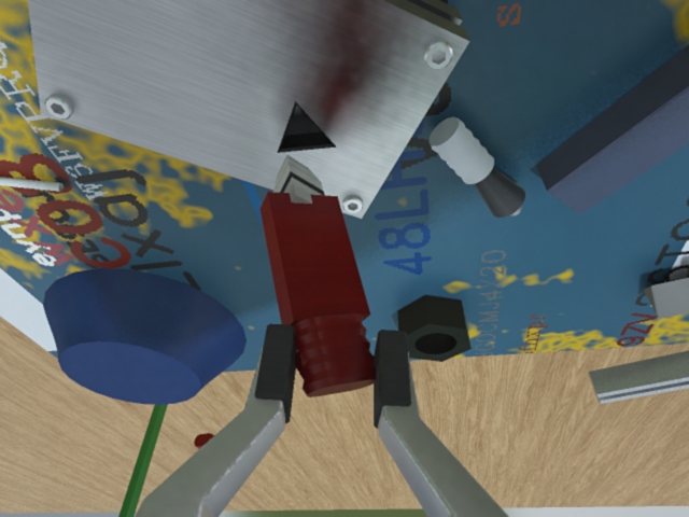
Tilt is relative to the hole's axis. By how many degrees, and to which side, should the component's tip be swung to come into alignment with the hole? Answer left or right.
18.4 degrees, right

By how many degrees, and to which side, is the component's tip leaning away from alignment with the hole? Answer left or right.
18.4 degrees, left

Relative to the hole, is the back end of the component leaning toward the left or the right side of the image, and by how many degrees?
Toward the right side, 18.4 degrees

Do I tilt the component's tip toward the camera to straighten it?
No.

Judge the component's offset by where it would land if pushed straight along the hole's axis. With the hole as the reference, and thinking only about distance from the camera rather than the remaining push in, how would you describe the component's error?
Further from the camera than the target

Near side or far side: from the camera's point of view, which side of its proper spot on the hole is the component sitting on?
Far side

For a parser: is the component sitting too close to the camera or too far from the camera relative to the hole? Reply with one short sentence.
It is too far from the camera.

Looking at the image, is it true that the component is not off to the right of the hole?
Yes
